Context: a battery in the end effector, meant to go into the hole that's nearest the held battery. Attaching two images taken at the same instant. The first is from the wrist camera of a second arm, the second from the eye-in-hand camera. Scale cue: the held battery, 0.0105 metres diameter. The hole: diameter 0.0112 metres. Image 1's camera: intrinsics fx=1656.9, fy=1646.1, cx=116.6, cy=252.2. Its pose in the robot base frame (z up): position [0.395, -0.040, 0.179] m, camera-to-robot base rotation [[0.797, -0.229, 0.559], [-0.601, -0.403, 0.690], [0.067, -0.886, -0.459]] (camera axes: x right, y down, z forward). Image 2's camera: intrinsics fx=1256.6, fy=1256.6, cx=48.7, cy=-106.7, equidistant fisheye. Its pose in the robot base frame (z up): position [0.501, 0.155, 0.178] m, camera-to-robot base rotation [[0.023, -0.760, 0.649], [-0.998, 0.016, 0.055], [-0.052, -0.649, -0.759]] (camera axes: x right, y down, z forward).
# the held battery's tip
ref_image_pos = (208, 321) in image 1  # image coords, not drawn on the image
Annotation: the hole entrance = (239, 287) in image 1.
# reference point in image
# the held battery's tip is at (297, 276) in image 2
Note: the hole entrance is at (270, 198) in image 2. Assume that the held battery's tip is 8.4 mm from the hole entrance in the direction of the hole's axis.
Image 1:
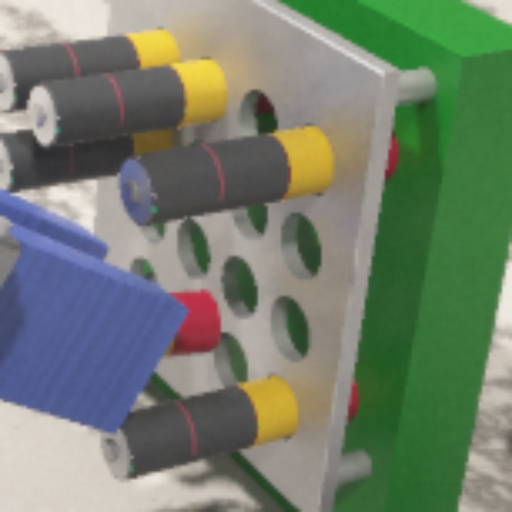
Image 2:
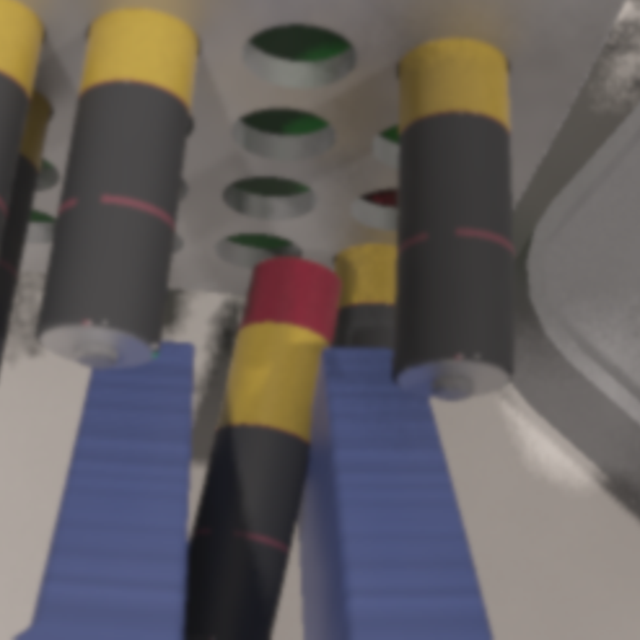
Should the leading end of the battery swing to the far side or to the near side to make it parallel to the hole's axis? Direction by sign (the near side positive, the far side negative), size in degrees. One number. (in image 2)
4
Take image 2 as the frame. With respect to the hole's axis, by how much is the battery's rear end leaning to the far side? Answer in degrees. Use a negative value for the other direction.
-4
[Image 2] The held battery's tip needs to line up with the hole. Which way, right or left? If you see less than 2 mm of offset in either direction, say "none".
Left
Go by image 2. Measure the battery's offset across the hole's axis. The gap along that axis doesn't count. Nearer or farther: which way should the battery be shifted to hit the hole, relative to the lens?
Nearer
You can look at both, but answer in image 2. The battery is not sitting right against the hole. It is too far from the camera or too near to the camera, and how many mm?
Too far from the camera, by 2.8 mm.
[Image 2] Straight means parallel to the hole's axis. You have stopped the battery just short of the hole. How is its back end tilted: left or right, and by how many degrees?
Left, 6°
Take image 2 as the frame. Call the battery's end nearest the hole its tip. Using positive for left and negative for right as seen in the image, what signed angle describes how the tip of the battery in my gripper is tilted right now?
-6°
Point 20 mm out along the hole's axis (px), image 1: (136, 309)
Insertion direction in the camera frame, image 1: [0.87, -0.17, 0.46]
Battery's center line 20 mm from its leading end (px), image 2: (264, 438)
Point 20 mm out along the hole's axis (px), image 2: (255, 360)
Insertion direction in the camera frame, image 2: [0.16, -0.75, 0.64]
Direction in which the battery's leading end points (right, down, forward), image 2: [0.27, -0.70, 0.66]
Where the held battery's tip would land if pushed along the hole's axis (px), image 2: (301, 211)
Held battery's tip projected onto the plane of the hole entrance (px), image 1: (250, 311)
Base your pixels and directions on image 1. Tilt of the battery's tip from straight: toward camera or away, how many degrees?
Toward, 3°
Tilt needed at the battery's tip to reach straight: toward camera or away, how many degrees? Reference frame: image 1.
Away, 3°
